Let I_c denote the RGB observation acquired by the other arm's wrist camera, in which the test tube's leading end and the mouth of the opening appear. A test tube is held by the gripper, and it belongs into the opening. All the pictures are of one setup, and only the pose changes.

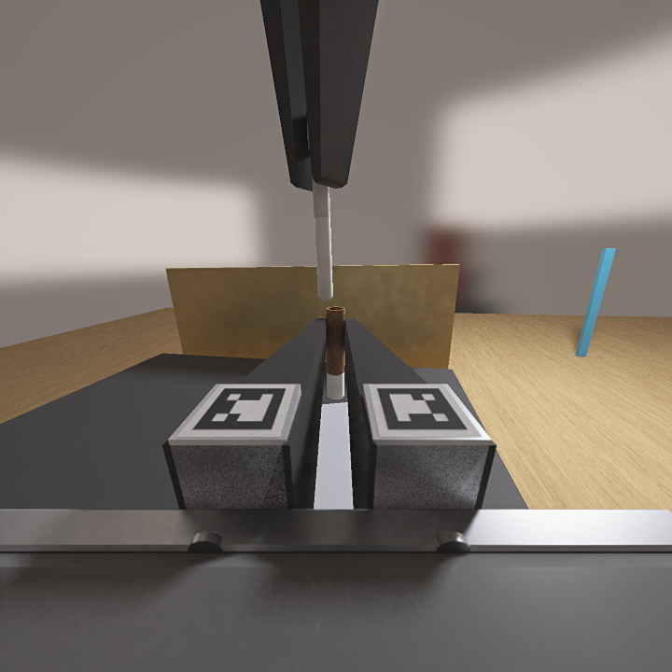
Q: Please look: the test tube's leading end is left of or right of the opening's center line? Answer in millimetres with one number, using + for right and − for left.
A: -5.6
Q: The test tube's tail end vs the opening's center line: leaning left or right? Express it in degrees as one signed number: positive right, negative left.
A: -2
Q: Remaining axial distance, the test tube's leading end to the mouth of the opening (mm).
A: 4.9 mm

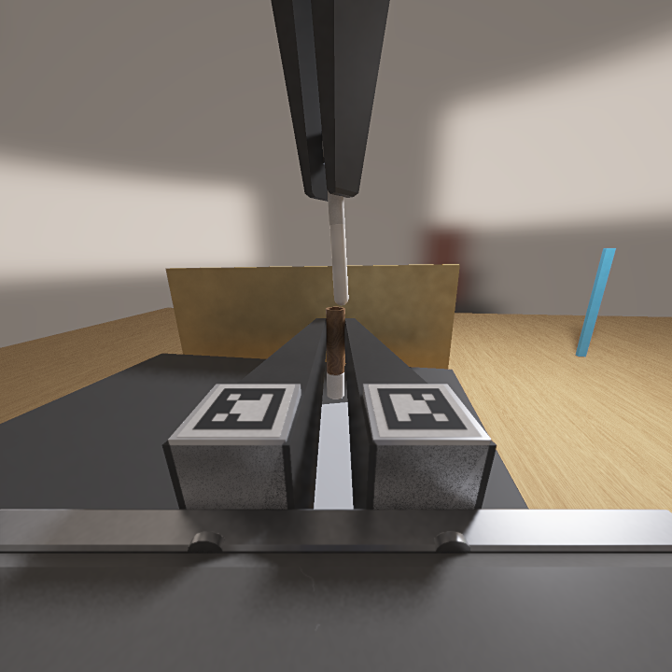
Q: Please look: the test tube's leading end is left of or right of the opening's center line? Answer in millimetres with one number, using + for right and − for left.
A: 3.6
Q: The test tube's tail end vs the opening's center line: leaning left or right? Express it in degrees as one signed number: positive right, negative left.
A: -3
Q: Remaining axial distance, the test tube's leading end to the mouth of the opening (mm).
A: 2.2 mm

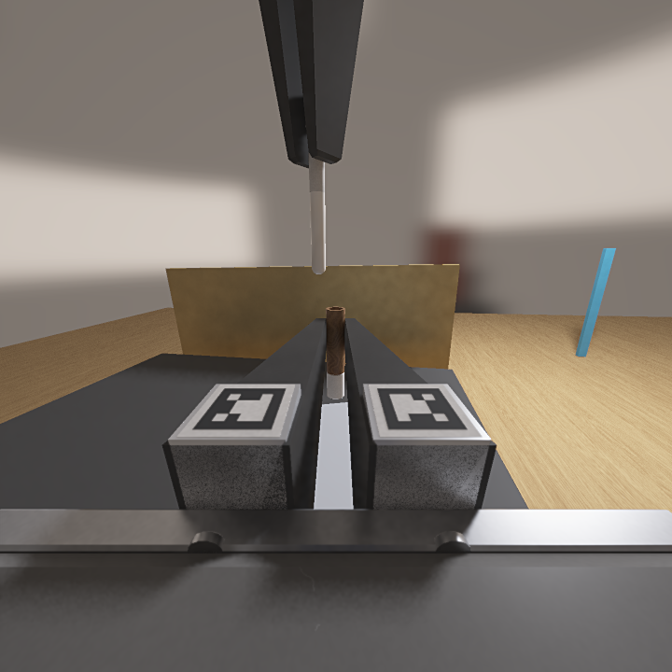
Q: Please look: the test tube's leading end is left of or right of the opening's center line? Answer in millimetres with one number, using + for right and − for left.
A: -9.7
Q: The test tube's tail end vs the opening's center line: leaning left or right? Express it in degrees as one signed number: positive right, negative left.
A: 0
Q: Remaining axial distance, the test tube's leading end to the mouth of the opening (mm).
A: 19.2 mm

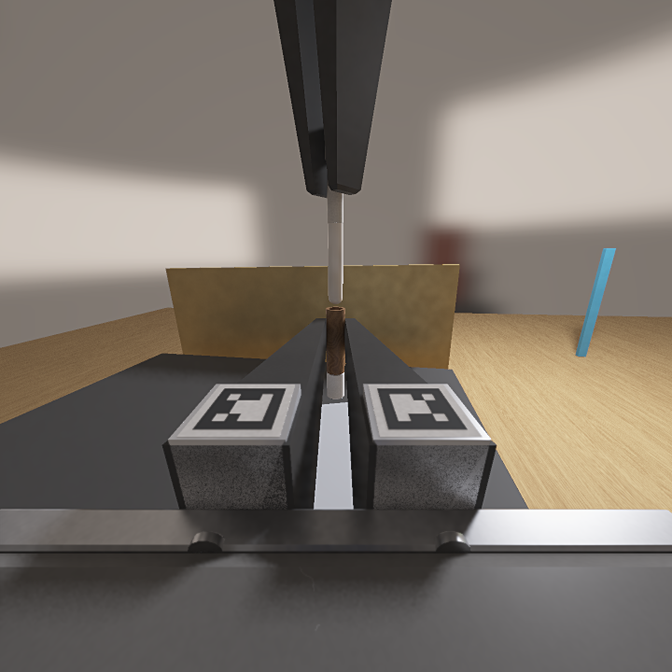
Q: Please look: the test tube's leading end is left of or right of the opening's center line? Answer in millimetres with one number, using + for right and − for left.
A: 0.0
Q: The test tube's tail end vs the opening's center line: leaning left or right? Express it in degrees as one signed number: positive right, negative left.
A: 0
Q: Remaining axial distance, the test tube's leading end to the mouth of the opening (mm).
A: 2.7 mm

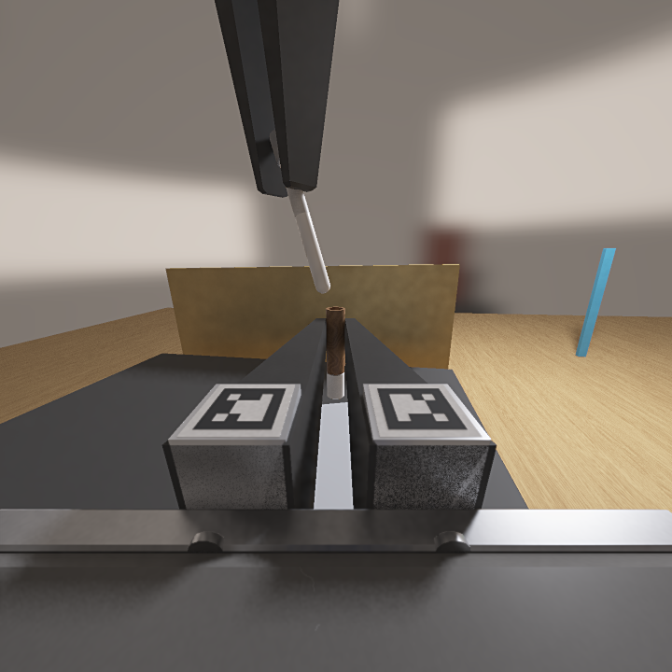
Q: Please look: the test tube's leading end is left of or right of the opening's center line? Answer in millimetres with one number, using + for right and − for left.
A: -6.1
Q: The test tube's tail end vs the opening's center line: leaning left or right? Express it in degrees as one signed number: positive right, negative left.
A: -16
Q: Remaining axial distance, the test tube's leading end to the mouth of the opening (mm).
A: 10.0 mm

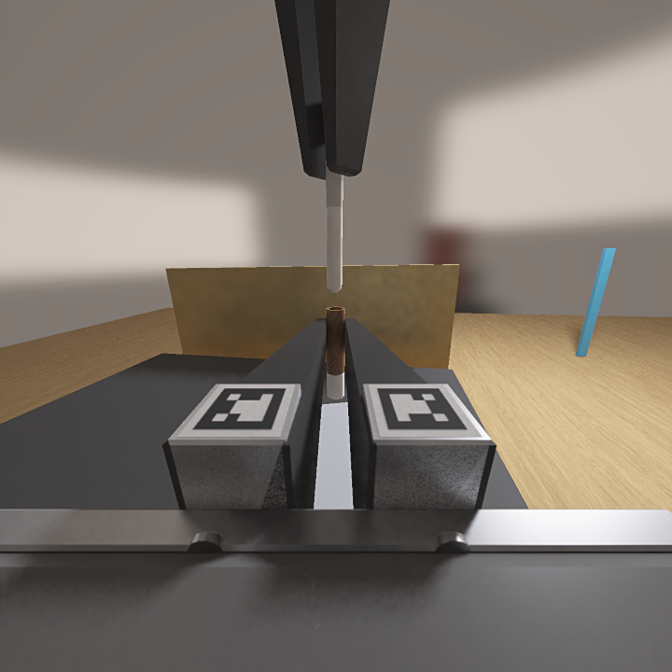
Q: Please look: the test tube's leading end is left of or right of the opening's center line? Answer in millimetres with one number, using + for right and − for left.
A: -0.6
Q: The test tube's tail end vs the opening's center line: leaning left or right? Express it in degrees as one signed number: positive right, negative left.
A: 0
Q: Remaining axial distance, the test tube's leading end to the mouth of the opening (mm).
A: 9.8 mm

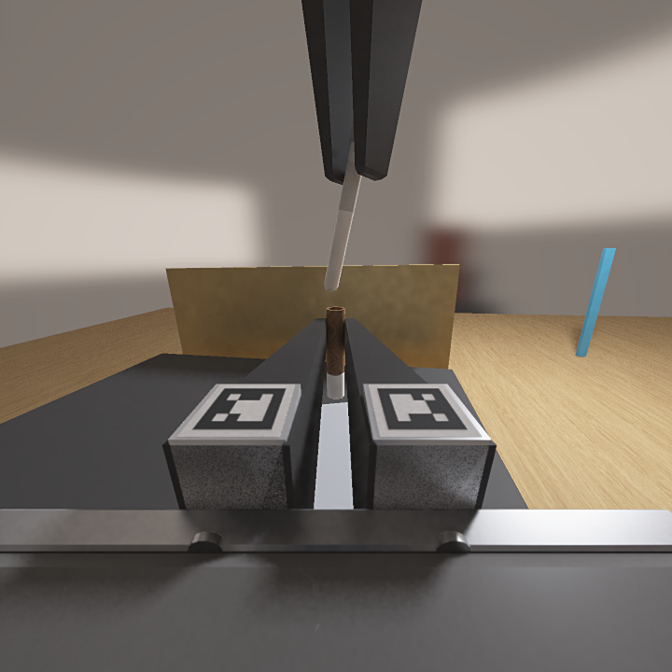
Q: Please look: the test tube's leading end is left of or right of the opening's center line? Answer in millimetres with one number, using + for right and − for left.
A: -3.3
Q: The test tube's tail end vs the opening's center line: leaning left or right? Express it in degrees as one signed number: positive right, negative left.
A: 12
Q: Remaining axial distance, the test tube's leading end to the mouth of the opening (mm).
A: 9.8 mm

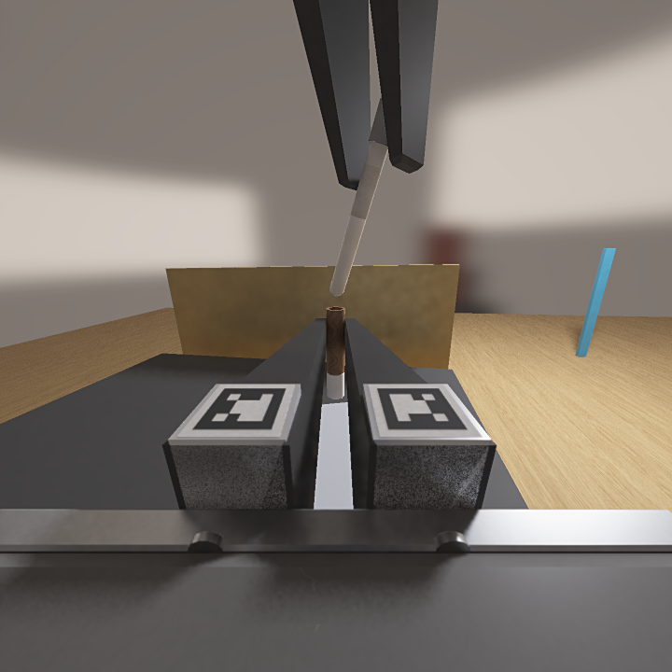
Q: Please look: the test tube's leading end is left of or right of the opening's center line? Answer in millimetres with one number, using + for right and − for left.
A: -0.2
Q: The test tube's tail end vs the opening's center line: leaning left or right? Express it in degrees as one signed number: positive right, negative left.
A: 15
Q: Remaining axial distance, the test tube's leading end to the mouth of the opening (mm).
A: 7.8 mm
